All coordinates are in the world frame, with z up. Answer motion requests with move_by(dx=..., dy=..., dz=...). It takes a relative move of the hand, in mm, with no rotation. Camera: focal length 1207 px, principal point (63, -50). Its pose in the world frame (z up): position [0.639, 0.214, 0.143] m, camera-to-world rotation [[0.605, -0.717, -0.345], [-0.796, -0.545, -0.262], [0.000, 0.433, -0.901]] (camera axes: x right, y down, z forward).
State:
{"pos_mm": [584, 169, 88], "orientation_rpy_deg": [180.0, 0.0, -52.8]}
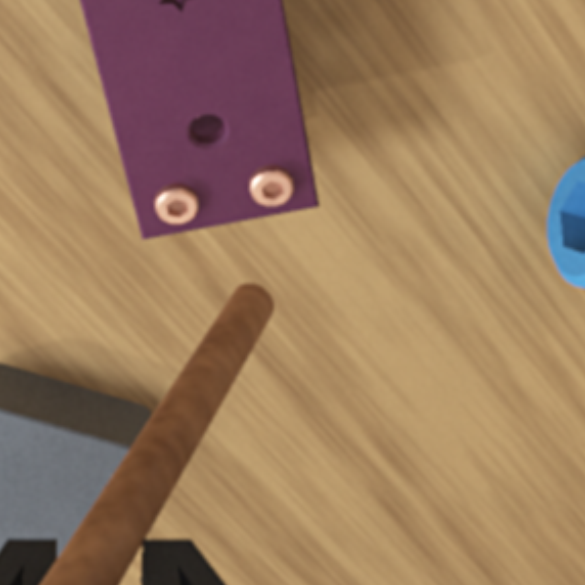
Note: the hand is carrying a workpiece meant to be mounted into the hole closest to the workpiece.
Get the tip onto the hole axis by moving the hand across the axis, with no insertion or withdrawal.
move_by(dx=-5, dy=-4, dz=0)
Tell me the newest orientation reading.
[180.0, 0.0, -52.8]
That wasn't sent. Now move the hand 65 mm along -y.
move_by(dx=0, dy=-65, dz=0)
